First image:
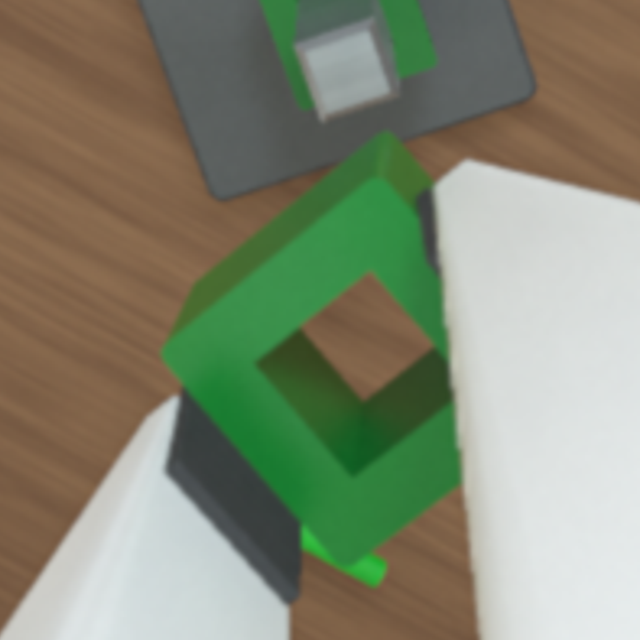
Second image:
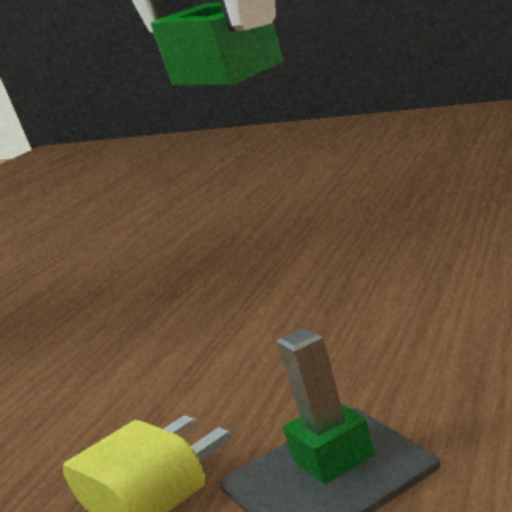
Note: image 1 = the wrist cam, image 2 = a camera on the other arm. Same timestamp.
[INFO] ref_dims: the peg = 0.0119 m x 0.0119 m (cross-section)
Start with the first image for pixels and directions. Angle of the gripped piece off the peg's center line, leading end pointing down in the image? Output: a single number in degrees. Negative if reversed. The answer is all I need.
2
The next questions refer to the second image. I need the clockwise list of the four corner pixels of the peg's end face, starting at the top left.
(280, 338), (303, 327), (317, 334), (294, 345)
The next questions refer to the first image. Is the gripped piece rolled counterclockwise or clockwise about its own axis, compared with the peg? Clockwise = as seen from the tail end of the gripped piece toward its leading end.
Counterclockwise
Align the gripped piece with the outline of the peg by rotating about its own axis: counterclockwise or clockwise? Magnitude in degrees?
21 degrees clockwise
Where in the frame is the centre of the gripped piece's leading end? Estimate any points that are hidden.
(371, 308)
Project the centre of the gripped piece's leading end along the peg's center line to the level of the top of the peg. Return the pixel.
(356, 84)
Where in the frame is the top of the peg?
(347, 72)
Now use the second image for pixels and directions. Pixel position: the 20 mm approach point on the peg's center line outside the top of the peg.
(284, 284)
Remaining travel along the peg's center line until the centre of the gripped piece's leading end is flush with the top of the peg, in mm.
87.7 mm
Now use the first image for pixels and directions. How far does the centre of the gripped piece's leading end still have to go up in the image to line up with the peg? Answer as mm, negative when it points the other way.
1.7
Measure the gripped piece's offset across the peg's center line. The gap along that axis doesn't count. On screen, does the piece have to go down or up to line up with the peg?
Up
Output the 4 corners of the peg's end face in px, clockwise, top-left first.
(304, 51), (368, 30), (390, 92), (327, 113)
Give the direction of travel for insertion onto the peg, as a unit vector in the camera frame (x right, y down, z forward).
[0.04, -0.16, 0.99]
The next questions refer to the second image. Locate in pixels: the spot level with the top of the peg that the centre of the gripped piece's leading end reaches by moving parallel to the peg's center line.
(303, 333)
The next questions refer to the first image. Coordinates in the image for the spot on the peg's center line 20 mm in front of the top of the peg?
(349, 106)
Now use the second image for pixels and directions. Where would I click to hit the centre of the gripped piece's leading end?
(228, 73)
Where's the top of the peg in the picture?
(299, 336)
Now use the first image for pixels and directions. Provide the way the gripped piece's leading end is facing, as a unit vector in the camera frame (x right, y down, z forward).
[0.12, -0.12, 0.99]
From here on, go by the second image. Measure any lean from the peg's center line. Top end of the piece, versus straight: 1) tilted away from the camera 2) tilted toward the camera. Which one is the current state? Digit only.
2
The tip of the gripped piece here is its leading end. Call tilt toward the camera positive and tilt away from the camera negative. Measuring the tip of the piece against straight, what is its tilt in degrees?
-4°
